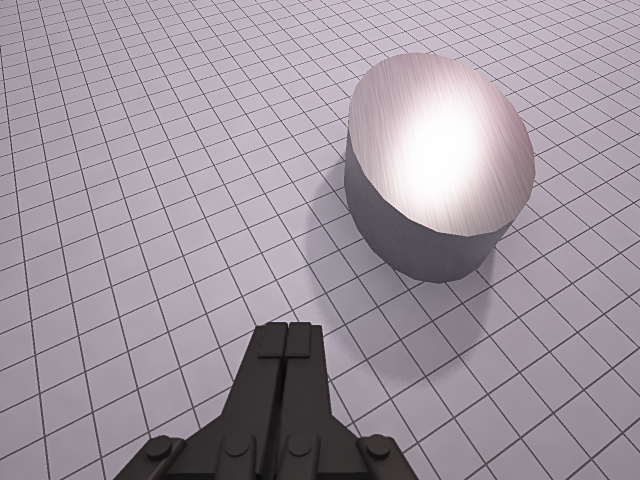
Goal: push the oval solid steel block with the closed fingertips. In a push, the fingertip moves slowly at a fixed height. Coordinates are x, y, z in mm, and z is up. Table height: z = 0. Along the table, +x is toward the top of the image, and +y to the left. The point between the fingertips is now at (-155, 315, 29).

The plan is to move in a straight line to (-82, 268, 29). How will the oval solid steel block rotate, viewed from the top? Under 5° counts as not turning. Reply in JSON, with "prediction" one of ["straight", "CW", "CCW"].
{"prediction": "straight"}

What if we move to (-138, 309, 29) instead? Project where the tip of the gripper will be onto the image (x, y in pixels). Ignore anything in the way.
(307, 300)
